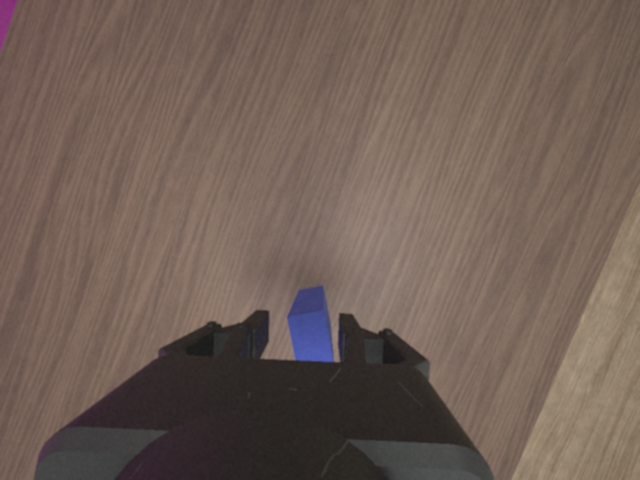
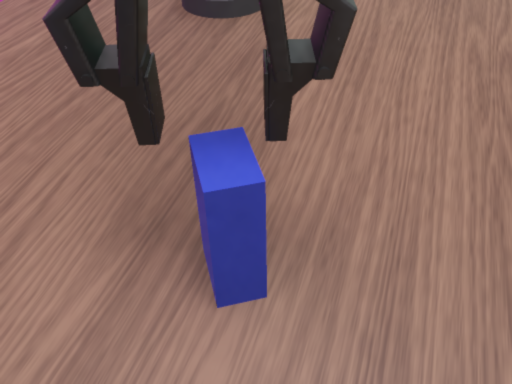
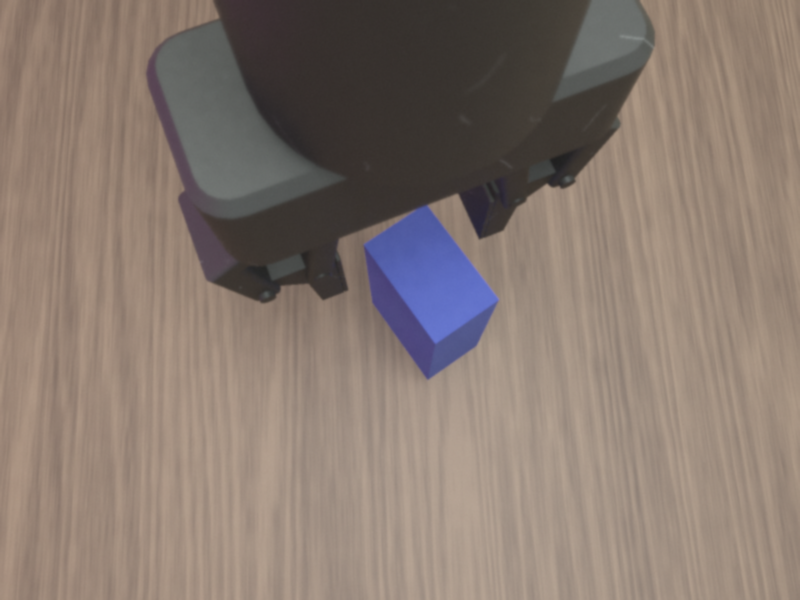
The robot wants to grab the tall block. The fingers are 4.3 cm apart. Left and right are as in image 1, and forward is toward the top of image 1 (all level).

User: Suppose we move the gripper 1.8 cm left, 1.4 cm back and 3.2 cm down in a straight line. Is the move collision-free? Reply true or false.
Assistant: false
